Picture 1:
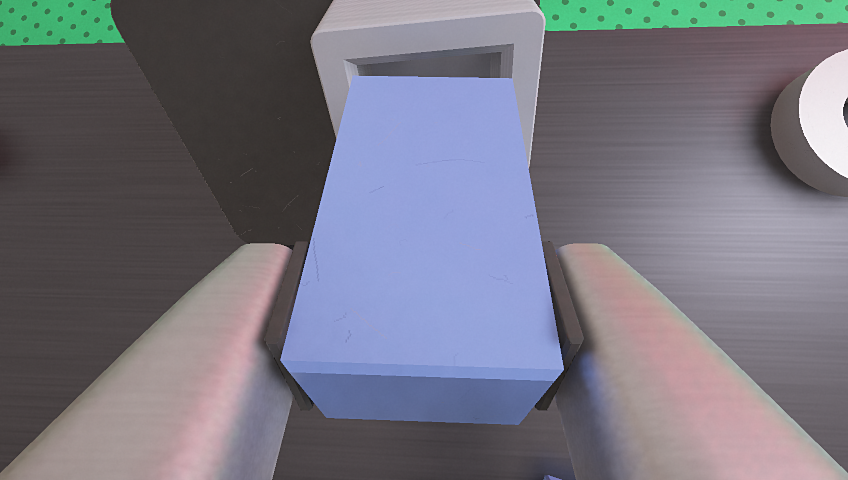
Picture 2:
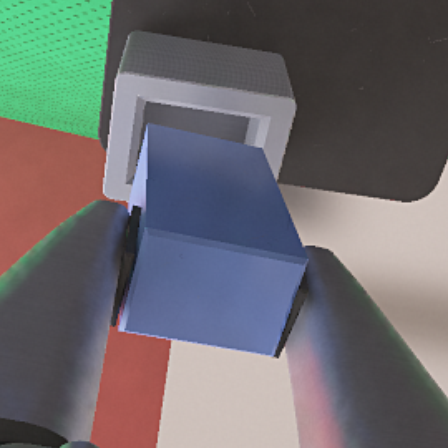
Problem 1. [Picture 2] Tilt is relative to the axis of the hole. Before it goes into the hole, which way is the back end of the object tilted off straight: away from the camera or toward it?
The back end is tilted 8° toward the camera.
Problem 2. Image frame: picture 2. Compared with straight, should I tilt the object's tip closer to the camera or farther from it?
Closer to the camera.
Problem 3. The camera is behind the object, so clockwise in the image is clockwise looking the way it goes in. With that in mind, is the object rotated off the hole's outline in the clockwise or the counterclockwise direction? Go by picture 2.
It's rotated off in the clockwise direction.
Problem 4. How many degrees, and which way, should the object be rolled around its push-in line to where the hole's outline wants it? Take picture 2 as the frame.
5° counterclockwise.
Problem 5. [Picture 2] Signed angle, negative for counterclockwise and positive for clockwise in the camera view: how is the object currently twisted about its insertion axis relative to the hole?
5°
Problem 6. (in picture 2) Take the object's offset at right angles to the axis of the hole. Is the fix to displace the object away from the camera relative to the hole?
No
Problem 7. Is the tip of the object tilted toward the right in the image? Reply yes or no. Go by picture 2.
no
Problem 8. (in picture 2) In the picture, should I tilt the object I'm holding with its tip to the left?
No
